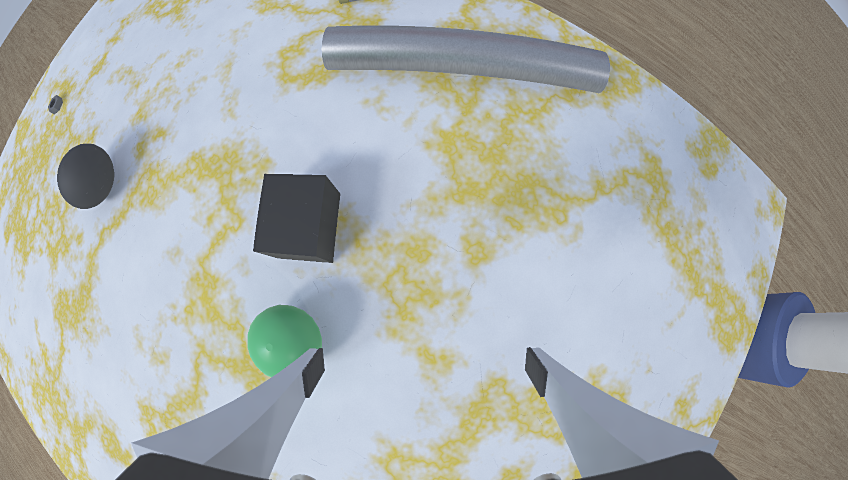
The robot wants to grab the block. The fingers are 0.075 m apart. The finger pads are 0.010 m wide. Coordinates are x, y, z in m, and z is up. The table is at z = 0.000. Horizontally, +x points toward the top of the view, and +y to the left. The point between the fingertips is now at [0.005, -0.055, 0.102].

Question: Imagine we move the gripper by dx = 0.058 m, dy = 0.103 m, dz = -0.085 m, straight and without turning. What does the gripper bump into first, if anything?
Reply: The block
